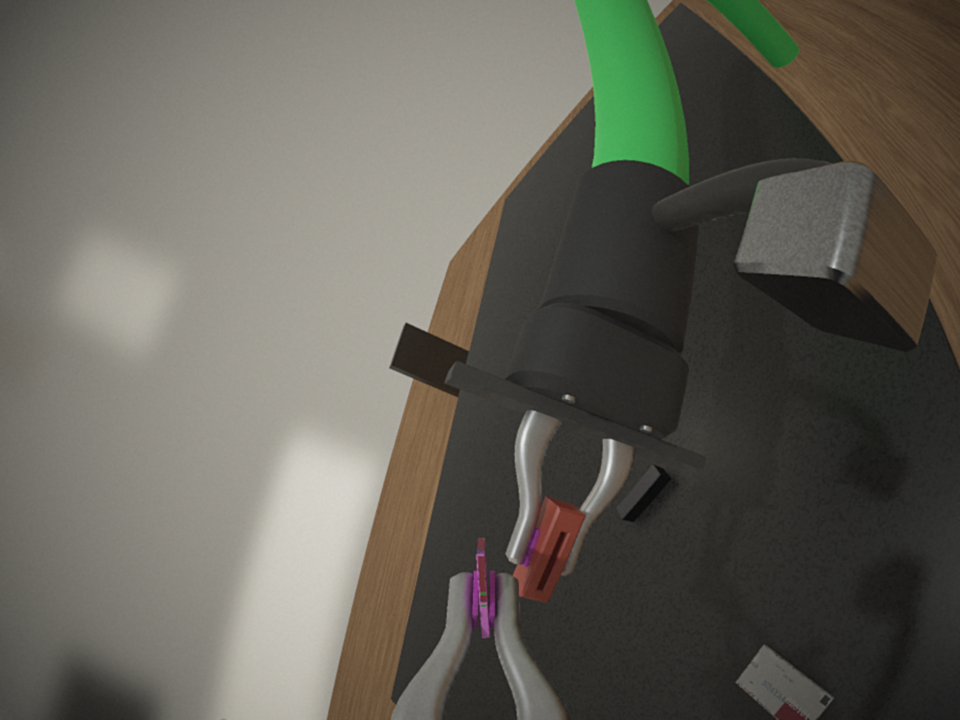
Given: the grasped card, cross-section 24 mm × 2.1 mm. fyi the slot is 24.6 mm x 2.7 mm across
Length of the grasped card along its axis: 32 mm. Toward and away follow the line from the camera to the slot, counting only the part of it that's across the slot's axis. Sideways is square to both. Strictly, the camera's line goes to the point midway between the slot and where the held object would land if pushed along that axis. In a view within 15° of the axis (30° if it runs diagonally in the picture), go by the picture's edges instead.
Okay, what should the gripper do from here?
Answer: Swing the grasped card's rear end 2° right and 15° farther from the camera, pivoting on its leading end. Roll it 24° clockwise, as seen from its rear end. Shift the grasped card 22 mm right and 15 mm farther from the camera. Then guide it straight in.
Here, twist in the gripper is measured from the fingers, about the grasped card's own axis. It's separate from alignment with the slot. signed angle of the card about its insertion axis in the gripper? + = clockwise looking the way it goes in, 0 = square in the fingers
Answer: -5°
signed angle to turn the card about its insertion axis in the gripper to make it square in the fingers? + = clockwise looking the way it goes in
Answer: +5°
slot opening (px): (552, 562)
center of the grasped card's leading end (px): (483, 571)
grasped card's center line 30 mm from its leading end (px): (483, 595)
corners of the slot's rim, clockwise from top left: (561, 532), (568, 533), (543, 591), (536, 590)
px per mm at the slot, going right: 2.7
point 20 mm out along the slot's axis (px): (571, 585)
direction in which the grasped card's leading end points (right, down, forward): [0.01, 0.26, 0.96]
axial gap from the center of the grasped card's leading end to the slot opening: 8 mm
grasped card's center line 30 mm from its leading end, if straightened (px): (501, 615)
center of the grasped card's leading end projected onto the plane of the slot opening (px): (480, 563)
